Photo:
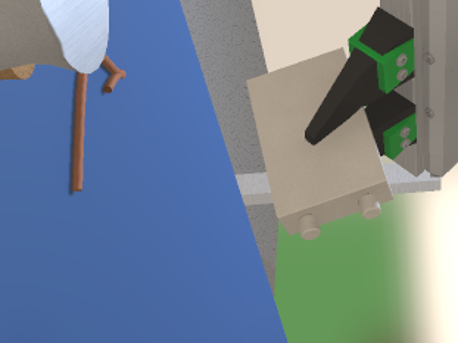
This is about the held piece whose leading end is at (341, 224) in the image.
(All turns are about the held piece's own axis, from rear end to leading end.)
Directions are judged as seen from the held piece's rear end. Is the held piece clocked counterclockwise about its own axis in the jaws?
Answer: no
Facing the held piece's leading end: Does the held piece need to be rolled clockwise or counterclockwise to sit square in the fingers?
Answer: clockwise
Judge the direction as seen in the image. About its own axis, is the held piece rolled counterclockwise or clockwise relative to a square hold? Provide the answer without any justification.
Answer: counterclockwise
